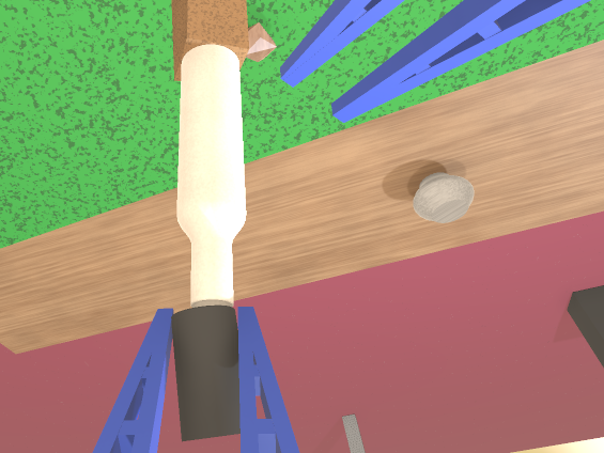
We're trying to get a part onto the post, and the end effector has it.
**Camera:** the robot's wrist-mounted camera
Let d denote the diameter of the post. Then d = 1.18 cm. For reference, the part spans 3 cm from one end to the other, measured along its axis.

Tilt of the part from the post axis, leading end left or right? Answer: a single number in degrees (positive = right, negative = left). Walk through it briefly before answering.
Leading end at [203, 313]
30 mm back along its center line: [217, 436]
If it were straight, that would be at [202, 437]
The difference has a component of 14.5 px right
At about 4.12 px/mm, that's 14.5 / 4.12 = 3.5 mm
Its rear end leans asin(3.5 / 30) = 7° that way, so its leading end points left
So: -7

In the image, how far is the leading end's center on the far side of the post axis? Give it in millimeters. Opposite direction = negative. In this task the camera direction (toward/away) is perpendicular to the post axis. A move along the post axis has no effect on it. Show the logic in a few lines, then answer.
Leading end at [203, 313], post at [212, 305]
Gap along the axis ≈ 2.1 mm
Pushed straight on, it lands at [203, 305]
Its miss has a component of 0.3 px to the near side
Scale that way ≈ 1.07 px/mm
Offset = 0.3 / 1.07 = 0.3 mm
So: -0.3

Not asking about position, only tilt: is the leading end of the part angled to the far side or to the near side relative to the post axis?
near side
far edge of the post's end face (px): [212, 311]
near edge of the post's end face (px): [212, 299]
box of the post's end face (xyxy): [190, 299, 233, 311]
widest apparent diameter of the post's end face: 43 px
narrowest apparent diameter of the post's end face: 13 px
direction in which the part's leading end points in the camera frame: [-0.12, -0.88, 0.45]
